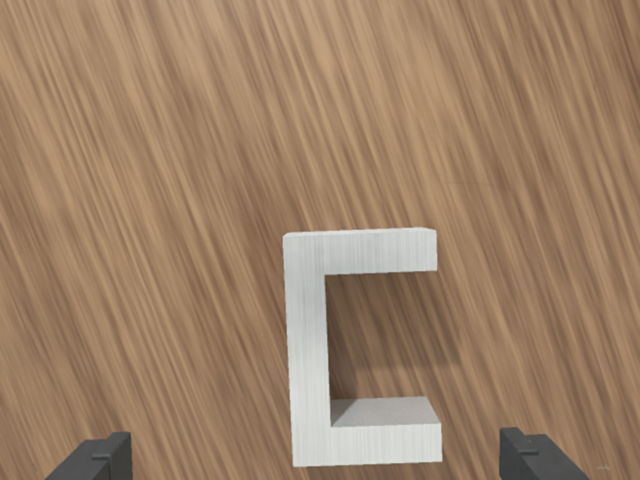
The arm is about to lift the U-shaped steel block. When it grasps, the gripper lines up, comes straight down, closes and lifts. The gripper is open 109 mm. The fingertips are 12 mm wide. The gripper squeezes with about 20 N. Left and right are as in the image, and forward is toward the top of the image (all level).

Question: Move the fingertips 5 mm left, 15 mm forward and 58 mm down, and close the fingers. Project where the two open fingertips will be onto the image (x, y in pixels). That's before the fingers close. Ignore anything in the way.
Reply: (173, 349) and (437, 346)

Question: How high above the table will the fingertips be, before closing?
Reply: 16 mm

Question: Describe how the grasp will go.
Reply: It's held firmly, and lifts cleanly.

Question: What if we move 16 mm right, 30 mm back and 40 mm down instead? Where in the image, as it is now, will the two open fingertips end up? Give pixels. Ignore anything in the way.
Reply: (217, 478) and (502, 475)

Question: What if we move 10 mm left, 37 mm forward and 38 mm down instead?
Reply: (144, 307) and (438, 303)

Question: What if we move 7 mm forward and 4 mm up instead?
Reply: (126, 439) and (504, 435)

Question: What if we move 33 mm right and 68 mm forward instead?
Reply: (241, 229) and (620, 223)

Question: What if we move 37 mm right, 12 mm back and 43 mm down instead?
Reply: (272, 429) and (554, 426)

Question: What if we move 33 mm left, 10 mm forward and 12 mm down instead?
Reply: (45, 405) and (384, 401)
